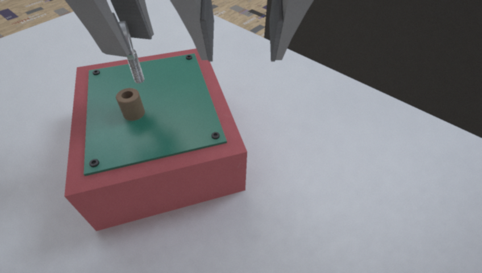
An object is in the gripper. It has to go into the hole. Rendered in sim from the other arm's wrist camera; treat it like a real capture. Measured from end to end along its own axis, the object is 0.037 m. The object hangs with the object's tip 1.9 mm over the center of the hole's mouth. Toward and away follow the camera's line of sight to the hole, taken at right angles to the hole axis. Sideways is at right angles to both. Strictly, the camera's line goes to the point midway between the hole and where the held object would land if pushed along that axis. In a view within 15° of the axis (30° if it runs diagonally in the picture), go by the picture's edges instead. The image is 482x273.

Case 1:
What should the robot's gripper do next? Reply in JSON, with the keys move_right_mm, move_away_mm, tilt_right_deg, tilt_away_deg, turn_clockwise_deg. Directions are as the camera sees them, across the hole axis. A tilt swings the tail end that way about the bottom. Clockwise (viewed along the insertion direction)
{"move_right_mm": -9.4, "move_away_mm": -7.8, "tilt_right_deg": 0, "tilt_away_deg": 0, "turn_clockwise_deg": 0}
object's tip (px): (139, 80)
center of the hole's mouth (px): (127, 94)
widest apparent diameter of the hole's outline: 12 px
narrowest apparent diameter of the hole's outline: 7 px
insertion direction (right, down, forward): [-0.02, 0.66, 0.75]
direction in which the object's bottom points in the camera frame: [-0.02, 0.66, 0.75]
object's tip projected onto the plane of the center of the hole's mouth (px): (140, 83)
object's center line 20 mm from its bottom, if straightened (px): (130, 52)
